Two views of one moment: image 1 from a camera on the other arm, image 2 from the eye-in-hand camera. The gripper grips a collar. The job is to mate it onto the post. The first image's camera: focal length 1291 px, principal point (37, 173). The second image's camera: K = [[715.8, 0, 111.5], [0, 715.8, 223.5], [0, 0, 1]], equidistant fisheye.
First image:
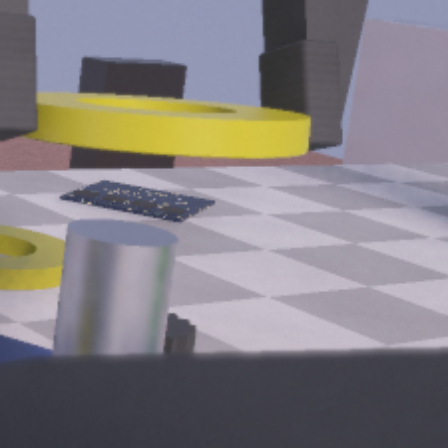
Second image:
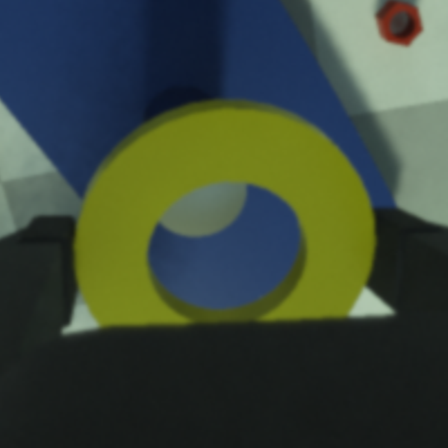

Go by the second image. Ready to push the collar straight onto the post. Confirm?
Not yet. Swing the collar's tail end 4° away from the camera, pivoting on its leading end. Then guide it straight on.
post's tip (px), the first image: (122, 232)
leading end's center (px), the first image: (153, 139)
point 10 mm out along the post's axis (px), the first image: (128, 187)
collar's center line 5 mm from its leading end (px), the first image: (155, 116)
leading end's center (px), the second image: (223, 242)
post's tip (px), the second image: (197, 193)
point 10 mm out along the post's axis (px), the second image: (201, 213)
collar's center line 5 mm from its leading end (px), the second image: (226, 252)
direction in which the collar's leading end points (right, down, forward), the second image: [0.02, -0.42, 0.91]
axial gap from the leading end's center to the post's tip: 21.0 mm
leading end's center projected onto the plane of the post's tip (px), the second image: (212, 198)
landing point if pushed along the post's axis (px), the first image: (141, 233)
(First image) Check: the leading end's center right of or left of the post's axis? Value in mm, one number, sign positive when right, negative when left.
4.1
